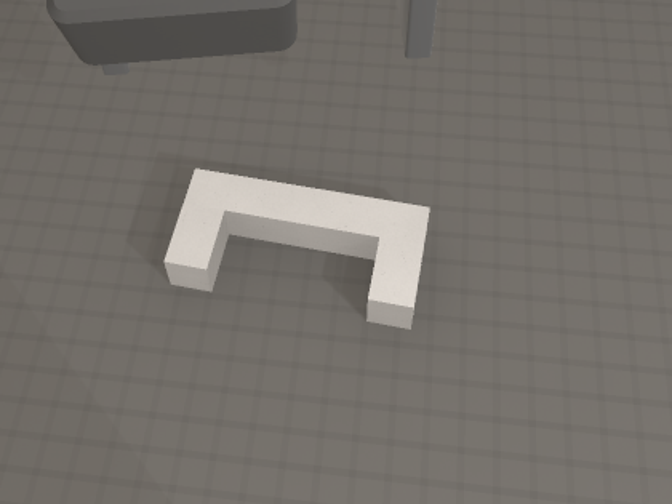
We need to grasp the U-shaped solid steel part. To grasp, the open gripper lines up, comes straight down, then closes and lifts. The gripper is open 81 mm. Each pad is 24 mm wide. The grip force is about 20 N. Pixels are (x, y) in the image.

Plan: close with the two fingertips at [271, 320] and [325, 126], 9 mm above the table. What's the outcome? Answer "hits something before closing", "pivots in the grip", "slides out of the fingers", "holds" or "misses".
holds
